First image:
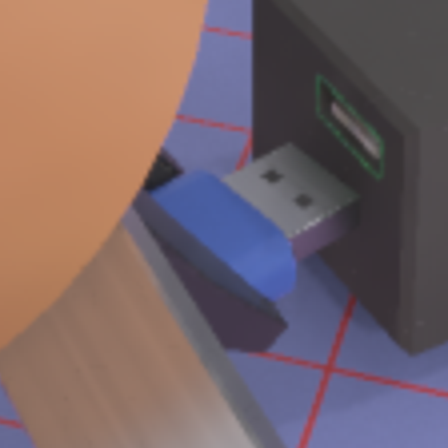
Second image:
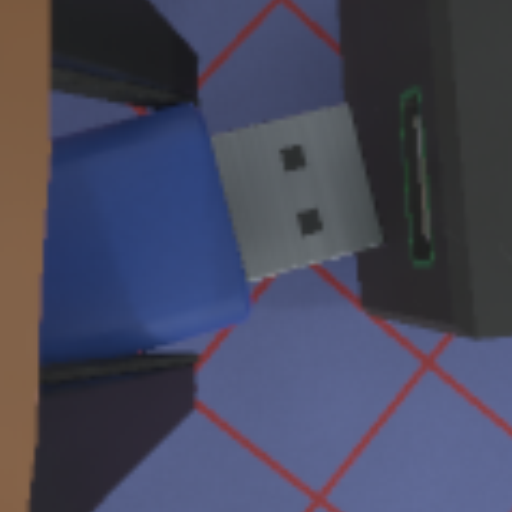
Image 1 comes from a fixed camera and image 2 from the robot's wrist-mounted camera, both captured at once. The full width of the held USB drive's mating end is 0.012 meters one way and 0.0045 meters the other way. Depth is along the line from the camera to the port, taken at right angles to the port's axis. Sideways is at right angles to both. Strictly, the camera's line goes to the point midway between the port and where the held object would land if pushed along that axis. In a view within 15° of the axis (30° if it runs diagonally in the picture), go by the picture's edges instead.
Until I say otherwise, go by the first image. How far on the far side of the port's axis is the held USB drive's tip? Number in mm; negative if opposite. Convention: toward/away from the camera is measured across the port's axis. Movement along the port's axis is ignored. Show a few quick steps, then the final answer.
The first image: leading end at (325, 183), port at (348, 126)
The second image: leading end at (362, 175), port at (415, 178)
Let g be the gap along the axis, d the offset away from the first image's camera, and s the offset downward in the first image
s ≈ 5.0 mm
In the first image it looks 4.8 mm out along the axis: 0.91 g + 0.42 d = 4.8
In the second image it looks -0.6 mm across the axis (down is positive): -0.66 d + 0.75 s = -0.6
Solving: g = 2.2 mm, d = 6.6 mm
=> 6.6

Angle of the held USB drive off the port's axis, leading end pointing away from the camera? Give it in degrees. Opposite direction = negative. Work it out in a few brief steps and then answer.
If it were straight, the held USB drive would be seen about 66° from end-on
It's seen about 59° from end-on
Its rear end leans 66 - 59 = 7° nearer to the camera, so its leading end points further from the camera
=> 7

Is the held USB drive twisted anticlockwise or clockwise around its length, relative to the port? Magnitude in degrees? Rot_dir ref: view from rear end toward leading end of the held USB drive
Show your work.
Across its leading end, its midline runs from (290, 155) to (362, 211)
Matched to the port, that would run from (290, 155) to (362, 211)
So it's rolled about 0°
=> 0°

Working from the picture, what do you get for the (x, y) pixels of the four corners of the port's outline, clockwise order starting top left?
(319, 77), (380, 141), (379, 176), (318, 111)

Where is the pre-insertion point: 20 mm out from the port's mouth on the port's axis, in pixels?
(192, 183)

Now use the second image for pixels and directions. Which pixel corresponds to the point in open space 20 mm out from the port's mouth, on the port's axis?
(150, 197)

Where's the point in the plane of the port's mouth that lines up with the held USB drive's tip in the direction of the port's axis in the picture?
(388, 173)

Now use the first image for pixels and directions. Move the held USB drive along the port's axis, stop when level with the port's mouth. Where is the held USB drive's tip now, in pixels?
(342, 176)
